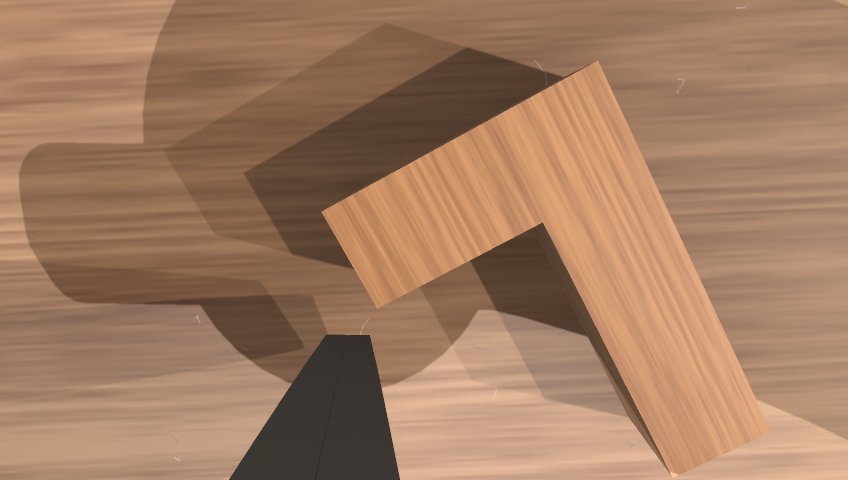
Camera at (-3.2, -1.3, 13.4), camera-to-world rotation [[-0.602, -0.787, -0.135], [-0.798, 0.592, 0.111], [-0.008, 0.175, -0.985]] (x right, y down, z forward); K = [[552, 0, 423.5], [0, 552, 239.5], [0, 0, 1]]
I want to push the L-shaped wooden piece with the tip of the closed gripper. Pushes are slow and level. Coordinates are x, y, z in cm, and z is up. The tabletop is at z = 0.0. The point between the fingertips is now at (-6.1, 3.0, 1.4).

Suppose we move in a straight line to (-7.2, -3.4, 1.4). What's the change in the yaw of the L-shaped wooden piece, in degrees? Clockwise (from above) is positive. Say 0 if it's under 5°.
0
